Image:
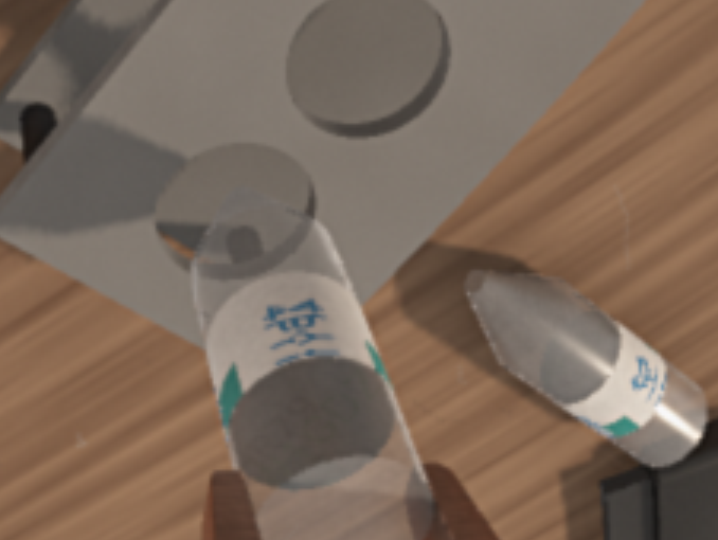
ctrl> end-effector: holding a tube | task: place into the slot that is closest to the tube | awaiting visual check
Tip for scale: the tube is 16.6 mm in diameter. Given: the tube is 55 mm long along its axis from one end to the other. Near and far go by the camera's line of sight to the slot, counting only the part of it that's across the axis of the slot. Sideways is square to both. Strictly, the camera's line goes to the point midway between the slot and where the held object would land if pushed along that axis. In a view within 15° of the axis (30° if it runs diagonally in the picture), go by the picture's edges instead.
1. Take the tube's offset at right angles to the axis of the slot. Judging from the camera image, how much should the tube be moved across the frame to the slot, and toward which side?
1 mm toward the left

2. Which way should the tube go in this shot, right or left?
It should go left.

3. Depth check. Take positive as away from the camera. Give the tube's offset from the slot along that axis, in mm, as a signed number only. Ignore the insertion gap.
-3

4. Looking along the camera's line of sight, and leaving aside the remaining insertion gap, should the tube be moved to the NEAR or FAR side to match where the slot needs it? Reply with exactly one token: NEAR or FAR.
FAR

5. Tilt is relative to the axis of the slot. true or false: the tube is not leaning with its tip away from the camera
false

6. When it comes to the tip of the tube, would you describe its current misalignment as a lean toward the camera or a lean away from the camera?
Away

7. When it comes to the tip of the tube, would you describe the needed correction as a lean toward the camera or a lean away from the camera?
Toward
